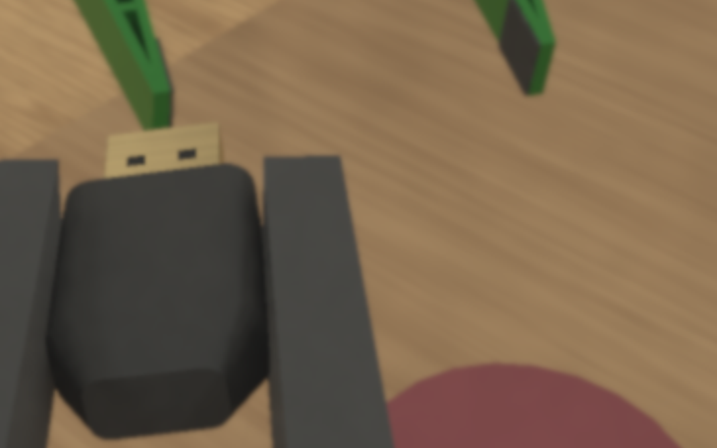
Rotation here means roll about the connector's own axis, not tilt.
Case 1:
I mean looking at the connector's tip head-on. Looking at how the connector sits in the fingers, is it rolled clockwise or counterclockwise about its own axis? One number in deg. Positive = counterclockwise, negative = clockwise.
-8
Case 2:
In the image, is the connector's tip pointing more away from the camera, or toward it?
Away
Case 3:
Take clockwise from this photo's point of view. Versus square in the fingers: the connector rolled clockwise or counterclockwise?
Counterclockwise
